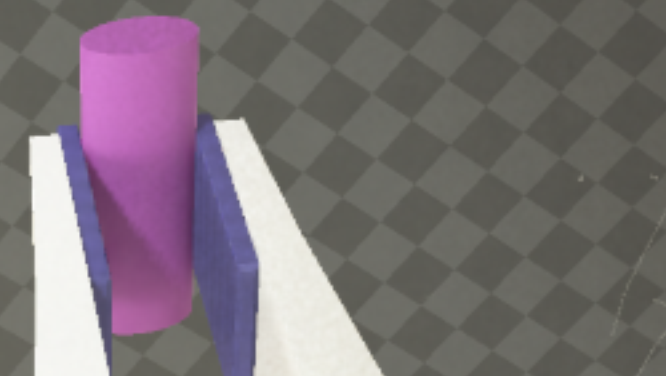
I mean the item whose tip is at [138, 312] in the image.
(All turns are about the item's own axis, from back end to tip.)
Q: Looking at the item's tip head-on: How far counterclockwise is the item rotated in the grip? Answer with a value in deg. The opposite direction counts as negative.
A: -7
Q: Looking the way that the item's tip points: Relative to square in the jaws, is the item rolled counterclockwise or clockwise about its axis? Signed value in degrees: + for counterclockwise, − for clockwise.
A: 7
